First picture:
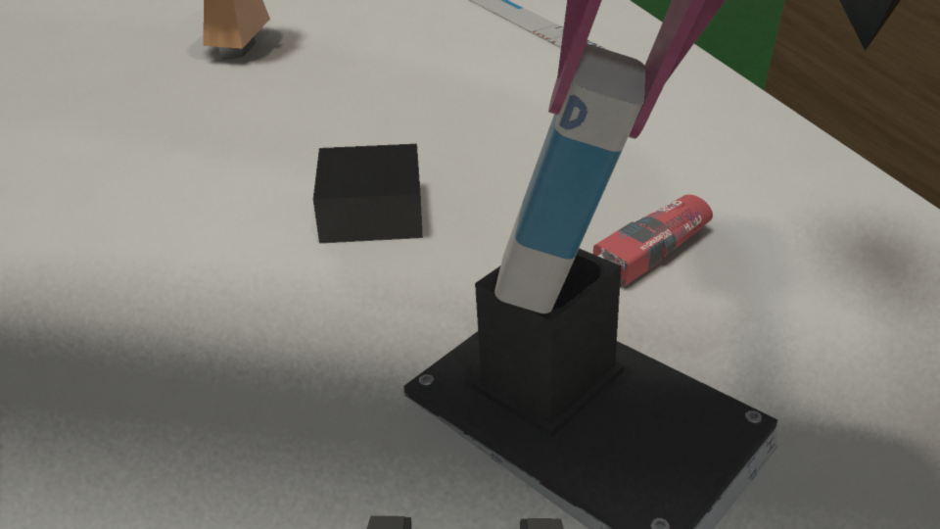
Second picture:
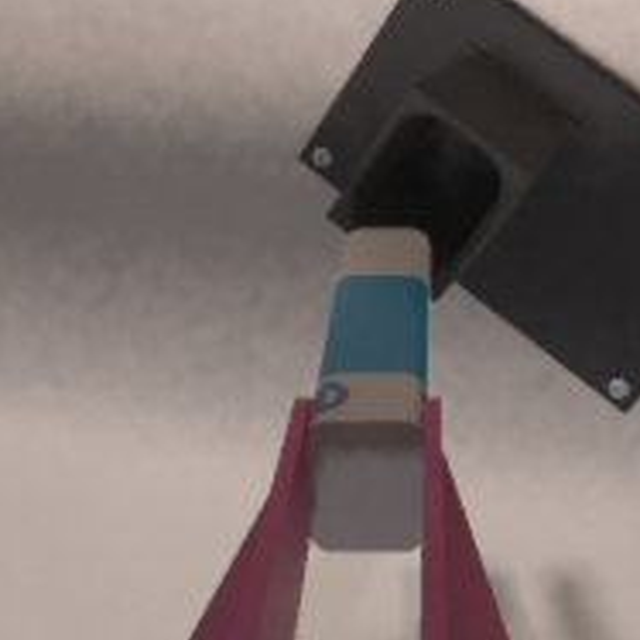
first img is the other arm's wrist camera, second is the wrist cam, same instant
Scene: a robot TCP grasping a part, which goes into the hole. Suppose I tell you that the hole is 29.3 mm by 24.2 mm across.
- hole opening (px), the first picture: (548, 274)
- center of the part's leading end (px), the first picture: (527, 281)
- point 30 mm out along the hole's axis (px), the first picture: (548, 186)
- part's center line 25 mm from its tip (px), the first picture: (554, 213)
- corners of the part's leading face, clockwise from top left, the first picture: (504, 248), (558, 264), (551, 316), (493, 298)
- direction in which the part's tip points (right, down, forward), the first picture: [-0.23, 0.71, 0.67]
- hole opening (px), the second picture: (423, 196)
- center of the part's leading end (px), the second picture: (387, 280)
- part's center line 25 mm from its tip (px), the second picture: (381, 342)
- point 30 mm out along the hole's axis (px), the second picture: (368, 241)
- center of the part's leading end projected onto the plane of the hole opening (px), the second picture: (401, 267)
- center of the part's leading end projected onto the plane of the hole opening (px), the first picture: (527, 304)
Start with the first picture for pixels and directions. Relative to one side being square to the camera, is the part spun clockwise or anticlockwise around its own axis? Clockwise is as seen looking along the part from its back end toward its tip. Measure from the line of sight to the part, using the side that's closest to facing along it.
anticlockwise
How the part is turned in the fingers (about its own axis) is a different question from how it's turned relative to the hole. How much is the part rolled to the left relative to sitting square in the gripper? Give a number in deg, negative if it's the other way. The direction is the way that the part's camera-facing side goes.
0.0
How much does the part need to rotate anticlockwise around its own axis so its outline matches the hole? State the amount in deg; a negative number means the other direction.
-33.0
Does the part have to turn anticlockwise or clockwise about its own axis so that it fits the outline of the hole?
clockwise
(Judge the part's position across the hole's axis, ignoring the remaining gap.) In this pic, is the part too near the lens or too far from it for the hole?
Too near
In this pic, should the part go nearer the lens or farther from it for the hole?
Farther
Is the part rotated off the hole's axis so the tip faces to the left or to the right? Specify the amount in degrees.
17.1° left
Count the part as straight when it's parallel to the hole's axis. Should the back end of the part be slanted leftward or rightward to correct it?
It should be slanted leftward.
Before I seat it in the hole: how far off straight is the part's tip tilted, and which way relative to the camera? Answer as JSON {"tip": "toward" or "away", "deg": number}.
{"tip": "away", "deg": 7.4}
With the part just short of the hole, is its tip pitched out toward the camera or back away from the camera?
Back away from the camera
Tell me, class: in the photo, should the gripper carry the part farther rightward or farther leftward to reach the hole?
It should carry it farther rightward.
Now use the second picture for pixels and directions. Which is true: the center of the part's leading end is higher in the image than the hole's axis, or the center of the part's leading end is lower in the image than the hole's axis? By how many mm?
15 mm lower
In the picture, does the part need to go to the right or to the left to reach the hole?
It needs to go to the right.
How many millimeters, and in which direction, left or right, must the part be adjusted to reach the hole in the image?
5 mm, right
